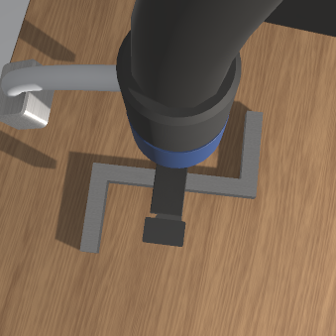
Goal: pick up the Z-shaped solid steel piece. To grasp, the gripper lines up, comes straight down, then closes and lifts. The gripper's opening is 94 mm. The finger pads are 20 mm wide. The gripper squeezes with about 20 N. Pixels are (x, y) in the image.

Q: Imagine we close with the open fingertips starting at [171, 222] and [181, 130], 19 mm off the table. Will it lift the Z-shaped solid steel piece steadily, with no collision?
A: No
